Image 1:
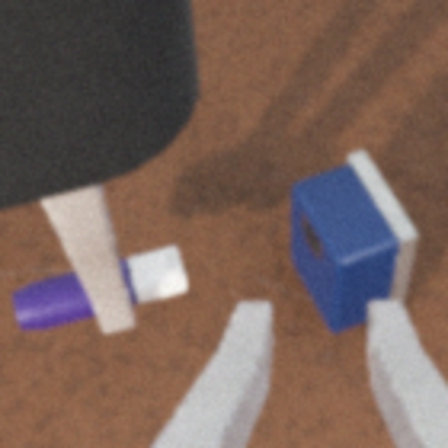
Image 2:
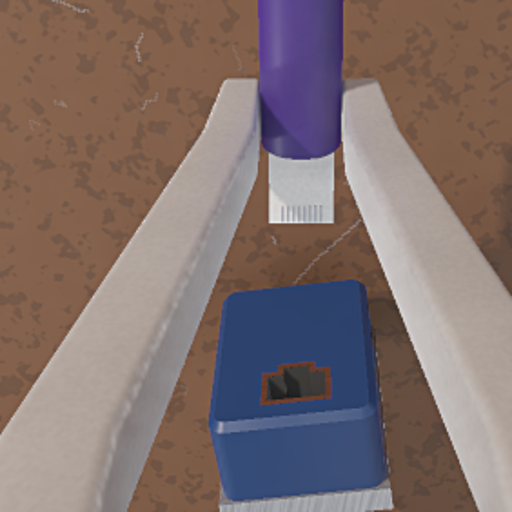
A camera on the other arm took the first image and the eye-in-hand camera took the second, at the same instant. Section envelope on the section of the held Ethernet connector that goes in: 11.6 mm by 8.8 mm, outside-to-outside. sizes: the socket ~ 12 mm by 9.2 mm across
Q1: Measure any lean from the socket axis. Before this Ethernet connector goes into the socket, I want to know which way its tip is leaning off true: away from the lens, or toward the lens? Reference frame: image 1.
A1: Toward the lens
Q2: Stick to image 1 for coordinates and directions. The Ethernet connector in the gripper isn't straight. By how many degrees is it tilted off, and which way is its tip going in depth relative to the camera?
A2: 4°, tip toward the camera
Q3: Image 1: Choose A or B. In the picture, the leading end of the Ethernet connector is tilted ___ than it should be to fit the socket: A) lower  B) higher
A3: A
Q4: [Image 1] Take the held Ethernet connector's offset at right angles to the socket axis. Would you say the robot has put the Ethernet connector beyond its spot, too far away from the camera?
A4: Yes
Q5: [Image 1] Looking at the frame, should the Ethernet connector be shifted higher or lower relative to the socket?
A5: Lower
